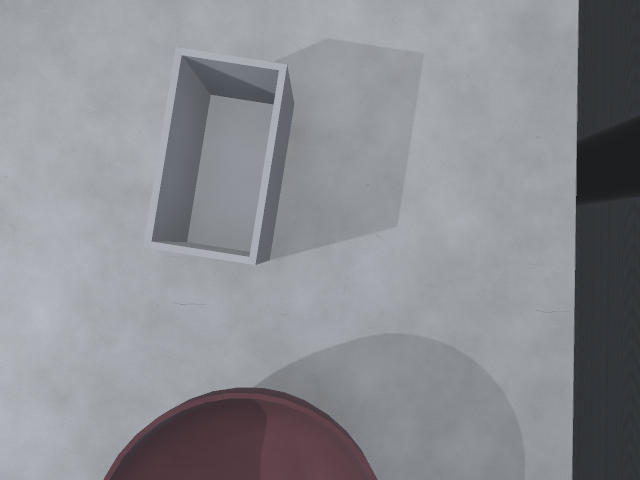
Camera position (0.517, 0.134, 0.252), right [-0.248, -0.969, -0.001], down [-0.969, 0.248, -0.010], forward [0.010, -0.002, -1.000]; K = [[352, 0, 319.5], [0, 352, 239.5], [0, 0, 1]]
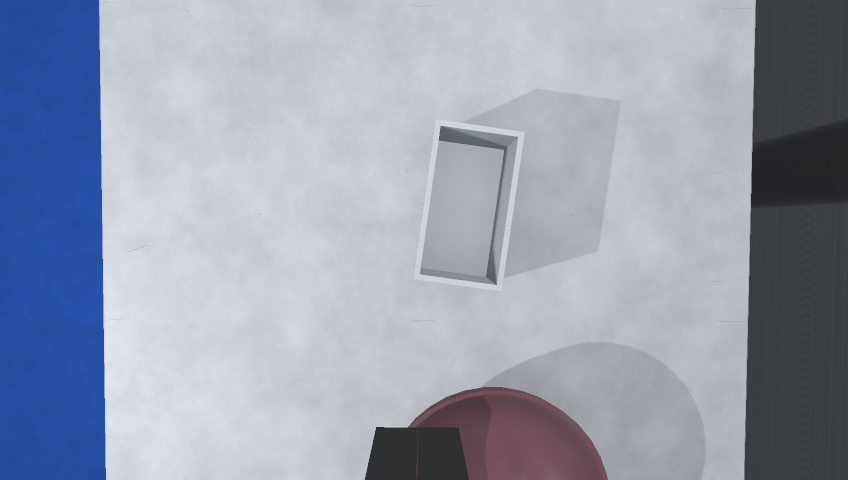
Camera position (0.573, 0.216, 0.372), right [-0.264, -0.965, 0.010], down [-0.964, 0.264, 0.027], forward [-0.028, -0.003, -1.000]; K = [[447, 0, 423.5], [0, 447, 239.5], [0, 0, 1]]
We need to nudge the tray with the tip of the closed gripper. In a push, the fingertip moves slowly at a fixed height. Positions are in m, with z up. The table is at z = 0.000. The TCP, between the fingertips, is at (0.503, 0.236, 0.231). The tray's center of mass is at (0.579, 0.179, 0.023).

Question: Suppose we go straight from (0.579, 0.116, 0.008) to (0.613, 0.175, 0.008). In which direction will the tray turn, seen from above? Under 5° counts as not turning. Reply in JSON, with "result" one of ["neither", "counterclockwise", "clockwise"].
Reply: {"result": "counterclockwise"}
